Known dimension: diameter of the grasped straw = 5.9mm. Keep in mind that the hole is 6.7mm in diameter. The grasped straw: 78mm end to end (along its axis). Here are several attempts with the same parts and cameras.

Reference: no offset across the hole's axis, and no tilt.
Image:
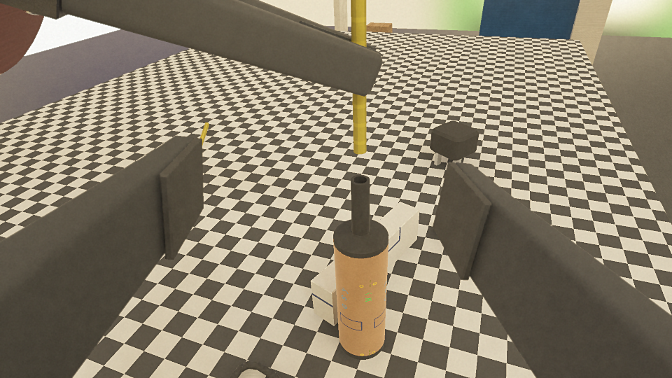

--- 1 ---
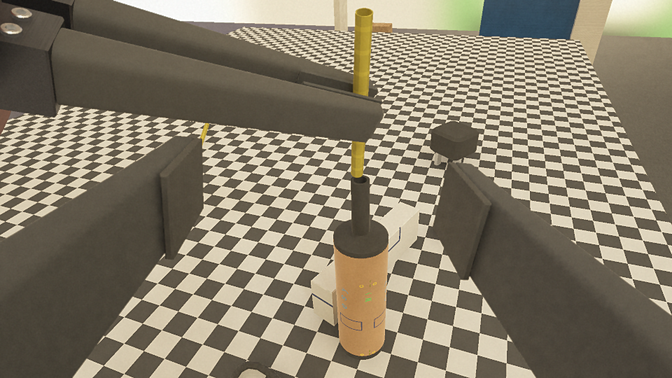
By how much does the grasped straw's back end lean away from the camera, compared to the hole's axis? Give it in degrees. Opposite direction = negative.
-17
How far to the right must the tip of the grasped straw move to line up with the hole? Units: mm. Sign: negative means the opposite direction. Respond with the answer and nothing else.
2
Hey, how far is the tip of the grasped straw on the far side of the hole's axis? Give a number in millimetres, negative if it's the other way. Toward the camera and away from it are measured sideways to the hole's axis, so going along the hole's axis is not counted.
0
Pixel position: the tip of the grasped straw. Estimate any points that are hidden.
[357, 172]
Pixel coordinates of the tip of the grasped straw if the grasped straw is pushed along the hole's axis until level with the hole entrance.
[357, 179]

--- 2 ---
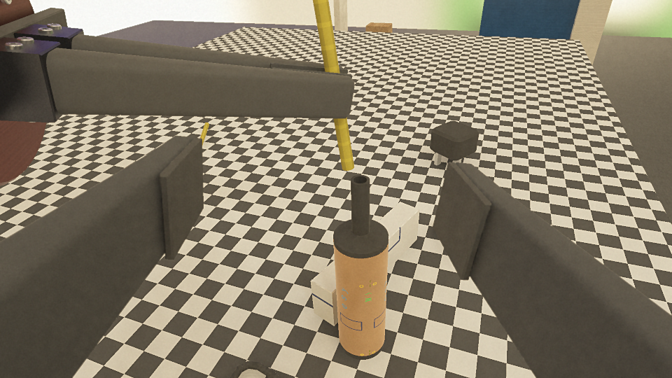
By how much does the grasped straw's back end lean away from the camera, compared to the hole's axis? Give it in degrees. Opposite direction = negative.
-1
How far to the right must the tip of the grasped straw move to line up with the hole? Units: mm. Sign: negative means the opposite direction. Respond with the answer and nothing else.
6
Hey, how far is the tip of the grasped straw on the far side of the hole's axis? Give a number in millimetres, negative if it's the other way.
2
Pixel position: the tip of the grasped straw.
[348, 167]
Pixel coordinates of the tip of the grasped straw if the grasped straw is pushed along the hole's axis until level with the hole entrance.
[348, 178]

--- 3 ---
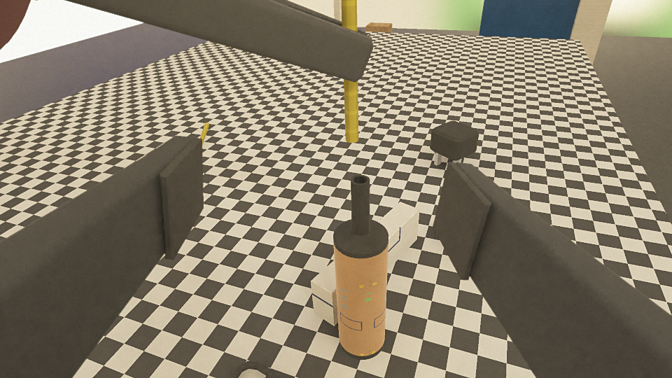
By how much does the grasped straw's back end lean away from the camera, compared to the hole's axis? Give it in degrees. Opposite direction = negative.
0
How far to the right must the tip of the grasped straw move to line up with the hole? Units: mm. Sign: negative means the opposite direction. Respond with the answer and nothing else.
4
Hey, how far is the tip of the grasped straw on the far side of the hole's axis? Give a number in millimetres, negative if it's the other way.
0
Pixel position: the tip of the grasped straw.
[352, 140]
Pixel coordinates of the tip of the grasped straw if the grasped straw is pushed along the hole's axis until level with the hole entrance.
[352, 179]

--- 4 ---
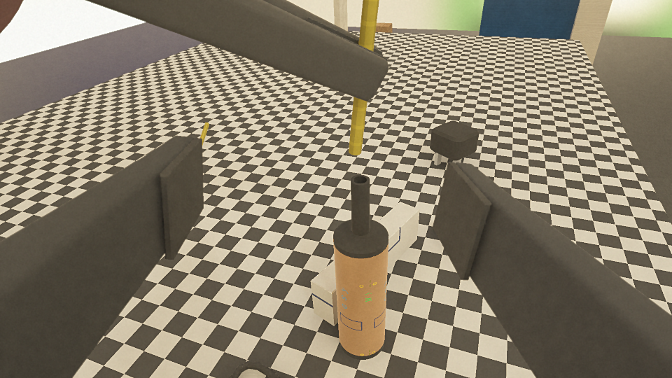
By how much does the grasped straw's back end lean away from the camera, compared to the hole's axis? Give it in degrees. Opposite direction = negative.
-4
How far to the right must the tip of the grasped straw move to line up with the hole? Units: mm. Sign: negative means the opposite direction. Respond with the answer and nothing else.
2
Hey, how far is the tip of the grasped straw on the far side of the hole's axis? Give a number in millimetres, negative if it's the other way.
0
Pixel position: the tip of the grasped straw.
[354, 151]
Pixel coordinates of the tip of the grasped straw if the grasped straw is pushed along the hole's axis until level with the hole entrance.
[355, 180]

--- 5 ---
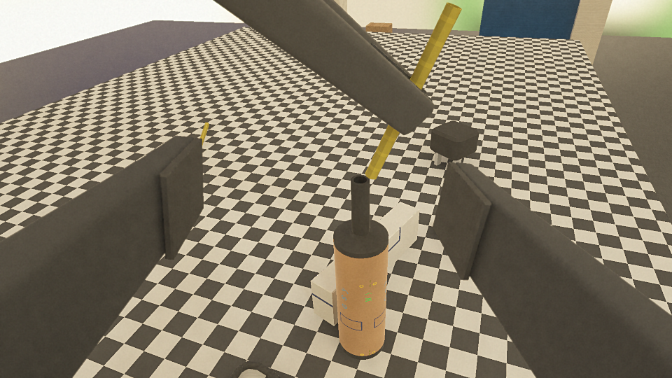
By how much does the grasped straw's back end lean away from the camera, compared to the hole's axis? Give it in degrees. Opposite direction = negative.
-4
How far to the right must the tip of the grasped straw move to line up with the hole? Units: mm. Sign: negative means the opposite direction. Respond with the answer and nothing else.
-5
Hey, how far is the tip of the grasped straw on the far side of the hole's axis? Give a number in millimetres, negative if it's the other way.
-3
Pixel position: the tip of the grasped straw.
[370, 175]
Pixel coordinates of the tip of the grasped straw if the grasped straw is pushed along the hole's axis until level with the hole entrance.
[370, 182]

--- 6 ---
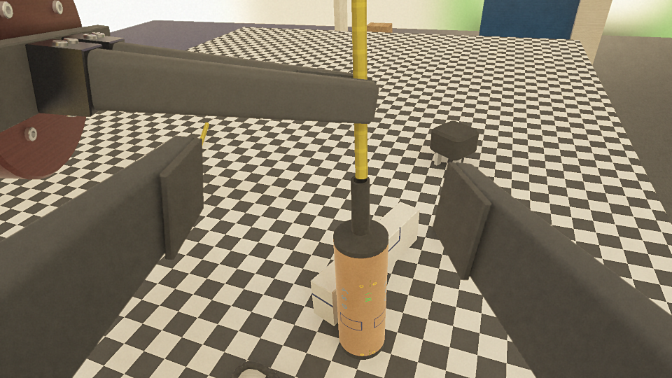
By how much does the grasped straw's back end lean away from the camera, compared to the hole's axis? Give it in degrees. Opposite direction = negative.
5
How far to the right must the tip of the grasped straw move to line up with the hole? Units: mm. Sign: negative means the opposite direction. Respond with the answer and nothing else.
-1
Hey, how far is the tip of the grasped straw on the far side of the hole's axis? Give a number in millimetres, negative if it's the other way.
-1
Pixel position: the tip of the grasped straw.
[361, 176]
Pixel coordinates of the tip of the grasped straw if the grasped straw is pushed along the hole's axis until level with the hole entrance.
[361, 181]

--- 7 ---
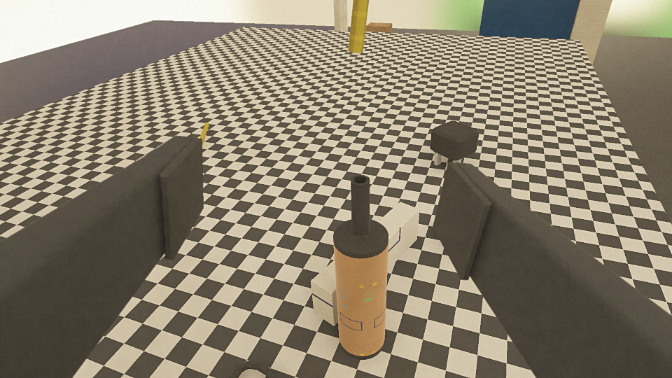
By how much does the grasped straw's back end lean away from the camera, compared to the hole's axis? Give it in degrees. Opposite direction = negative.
1
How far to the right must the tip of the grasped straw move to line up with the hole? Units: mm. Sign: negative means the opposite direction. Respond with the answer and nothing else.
1
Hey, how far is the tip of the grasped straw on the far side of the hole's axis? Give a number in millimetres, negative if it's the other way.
0
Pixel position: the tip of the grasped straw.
[355, 51]
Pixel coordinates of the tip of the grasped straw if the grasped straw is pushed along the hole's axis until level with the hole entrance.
[357, 180]
